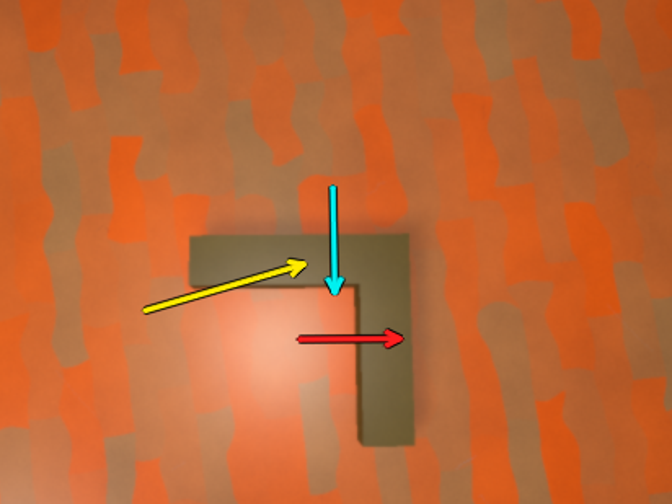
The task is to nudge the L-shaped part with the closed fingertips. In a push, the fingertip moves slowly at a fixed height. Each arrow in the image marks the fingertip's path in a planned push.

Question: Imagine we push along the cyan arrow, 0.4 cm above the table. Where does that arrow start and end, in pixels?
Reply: From (332, 187) to (334, 292)

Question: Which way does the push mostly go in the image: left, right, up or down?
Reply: down

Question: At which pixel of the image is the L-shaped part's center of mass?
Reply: (333, 304)

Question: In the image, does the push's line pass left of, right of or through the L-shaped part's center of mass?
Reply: Through it

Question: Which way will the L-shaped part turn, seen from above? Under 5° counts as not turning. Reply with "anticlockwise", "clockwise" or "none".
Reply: none
